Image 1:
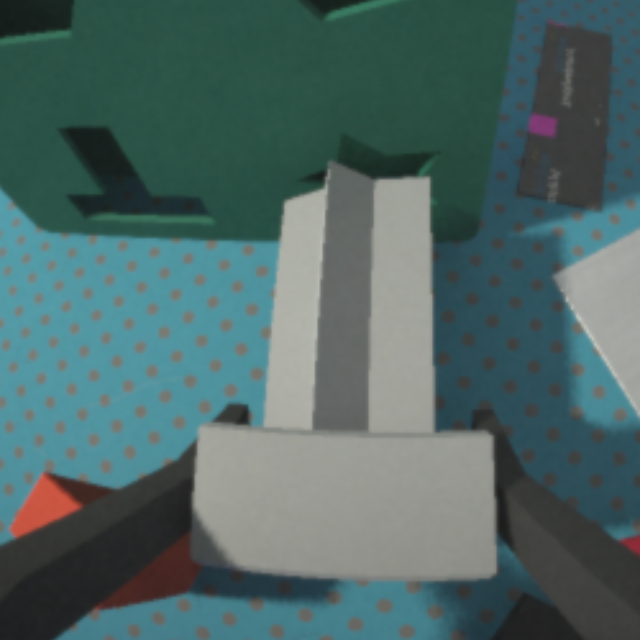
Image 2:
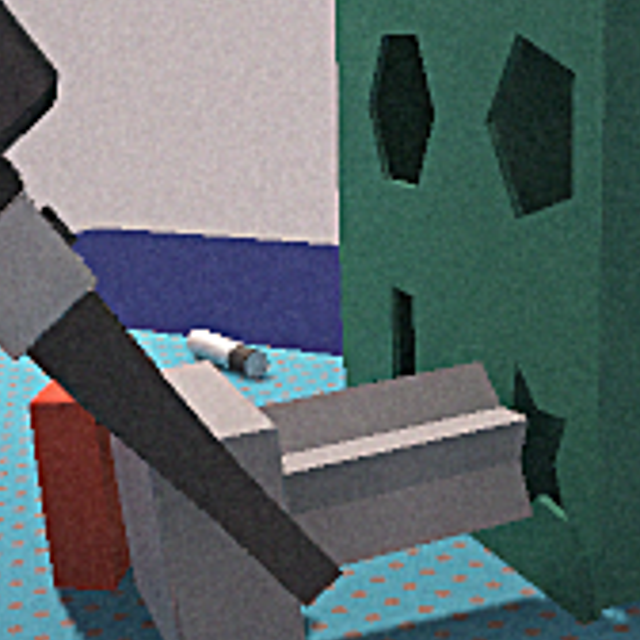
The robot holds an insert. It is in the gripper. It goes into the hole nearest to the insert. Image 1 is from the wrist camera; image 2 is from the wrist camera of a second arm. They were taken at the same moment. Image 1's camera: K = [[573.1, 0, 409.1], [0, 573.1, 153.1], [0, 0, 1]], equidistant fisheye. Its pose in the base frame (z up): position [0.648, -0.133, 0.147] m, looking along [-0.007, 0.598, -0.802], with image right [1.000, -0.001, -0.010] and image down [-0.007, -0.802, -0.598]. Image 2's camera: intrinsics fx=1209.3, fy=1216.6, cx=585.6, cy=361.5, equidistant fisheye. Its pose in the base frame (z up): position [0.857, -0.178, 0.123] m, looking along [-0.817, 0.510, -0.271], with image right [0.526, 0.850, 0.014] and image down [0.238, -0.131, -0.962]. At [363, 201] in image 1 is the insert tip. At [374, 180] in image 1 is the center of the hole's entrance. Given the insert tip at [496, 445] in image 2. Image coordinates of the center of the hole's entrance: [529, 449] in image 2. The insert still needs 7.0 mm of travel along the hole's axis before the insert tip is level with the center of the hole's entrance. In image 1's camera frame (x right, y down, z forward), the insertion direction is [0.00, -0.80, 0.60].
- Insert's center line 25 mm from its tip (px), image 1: [359, 303]
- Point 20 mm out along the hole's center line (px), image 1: [371, 254]
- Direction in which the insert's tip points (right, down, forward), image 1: [0.00, -0.83, 0.56]
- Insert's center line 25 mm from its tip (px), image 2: [392, 470]
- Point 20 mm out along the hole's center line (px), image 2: [447, 464]
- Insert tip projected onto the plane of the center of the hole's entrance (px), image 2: [524, 440]
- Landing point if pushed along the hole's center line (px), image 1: [364, 177]
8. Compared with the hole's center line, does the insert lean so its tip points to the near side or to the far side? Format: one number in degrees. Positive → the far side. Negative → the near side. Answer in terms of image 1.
-3
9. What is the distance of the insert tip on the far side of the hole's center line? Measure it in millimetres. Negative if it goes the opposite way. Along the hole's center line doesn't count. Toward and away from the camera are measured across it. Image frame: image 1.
-1.1
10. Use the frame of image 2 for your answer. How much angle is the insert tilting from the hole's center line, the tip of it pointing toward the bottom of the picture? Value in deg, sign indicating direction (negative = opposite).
-3
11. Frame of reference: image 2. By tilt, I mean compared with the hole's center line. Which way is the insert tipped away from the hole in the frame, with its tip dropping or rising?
rising
